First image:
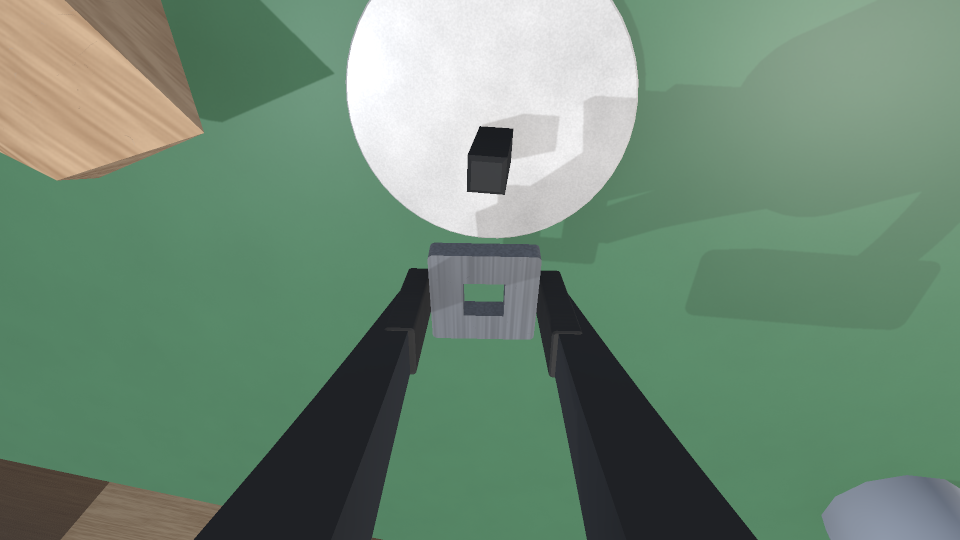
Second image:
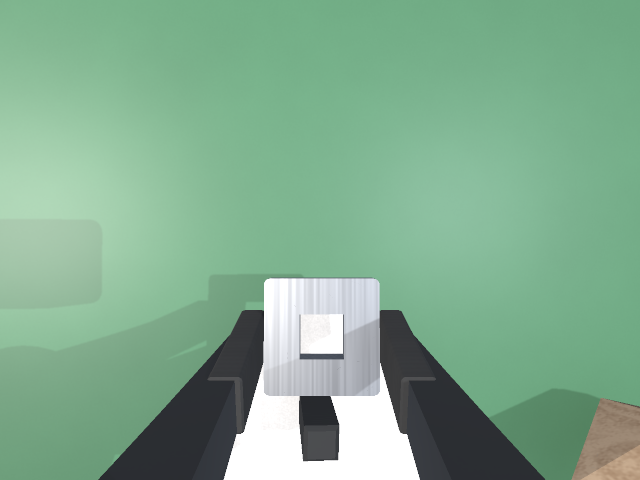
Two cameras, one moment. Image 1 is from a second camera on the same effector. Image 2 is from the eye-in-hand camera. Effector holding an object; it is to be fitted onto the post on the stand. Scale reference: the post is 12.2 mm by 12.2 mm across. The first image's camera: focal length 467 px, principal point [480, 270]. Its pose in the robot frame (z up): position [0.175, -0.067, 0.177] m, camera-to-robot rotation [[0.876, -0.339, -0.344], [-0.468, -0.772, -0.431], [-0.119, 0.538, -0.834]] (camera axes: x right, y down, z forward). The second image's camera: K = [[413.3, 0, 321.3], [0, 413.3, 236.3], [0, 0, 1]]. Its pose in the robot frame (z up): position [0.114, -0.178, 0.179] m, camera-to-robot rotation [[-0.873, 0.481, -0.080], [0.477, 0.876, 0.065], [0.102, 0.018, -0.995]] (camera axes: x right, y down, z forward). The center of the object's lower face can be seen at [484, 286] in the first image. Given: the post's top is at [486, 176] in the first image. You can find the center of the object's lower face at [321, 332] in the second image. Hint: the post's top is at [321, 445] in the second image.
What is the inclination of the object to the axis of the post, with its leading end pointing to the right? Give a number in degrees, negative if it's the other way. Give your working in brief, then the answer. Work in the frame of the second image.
Leading end at [321, 332]
10 mm back along its center line: [321, 338]
If it were straight, that would be at [325, 340]
The difference has a component of 2.7 px to the left
At about 3.28 px/mm, that's 2.7 / 3.28 = 0.8 mm
Its back end leans asin(0.8 / 10) = 5° that way, so its leading end points to the right
=> 5

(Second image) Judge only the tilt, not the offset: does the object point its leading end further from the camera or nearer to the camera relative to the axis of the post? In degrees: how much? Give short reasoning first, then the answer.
If it were straight, the object would be seen about 15° from end-on
It's seen about 10° from end-on
Its back end leans 15 - 10 = 5° nearer to the camera, so its leading end points further from the camera
=> 5° further

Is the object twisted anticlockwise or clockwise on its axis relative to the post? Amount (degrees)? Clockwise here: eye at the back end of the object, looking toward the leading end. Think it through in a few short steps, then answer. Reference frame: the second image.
Across its leading end, its midline runs from [267, 332] to [376, 332]
Matched to the post, that would run from [267, 331] to [376, 333]
So it's rolled about 1° anticlockwise
=> 1° anticlockwise

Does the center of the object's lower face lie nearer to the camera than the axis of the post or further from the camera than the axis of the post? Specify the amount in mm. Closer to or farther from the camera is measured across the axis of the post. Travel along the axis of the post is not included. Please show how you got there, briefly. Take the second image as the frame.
The second image: leading end at [321, 332], post at [321, 445]
The first image: leading end at [484, 286], post at [486, 176]
Let g be the gap along the axis, d the offset away from the second image's camera, and s the offset to the right in the second image
s ≈ 9.6 mm
In the second image it looks -32.5 mm out along the axis: 0.47 g + 0.88 d - 0.06 s = -32.5
In the first image it looks 36.2 mm out along the axis: 0.38 g - 0.81 d + 0.45 s = 36.2
Solving: g = 3.1 mm, d = -37.9 mm
=> 37.9 mm nearer
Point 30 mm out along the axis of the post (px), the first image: [473, 220]
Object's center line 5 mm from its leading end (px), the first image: [483, 295]
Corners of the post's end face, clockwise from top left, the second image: [308, 431], [335, 431], [335, 458], [307, 459]
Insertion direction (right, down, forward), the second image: [-0.10, -0.02, 0.99]
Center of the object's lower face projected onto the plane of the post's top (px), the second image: [320, 330]
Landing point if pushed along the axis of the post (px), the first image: [484, 281]
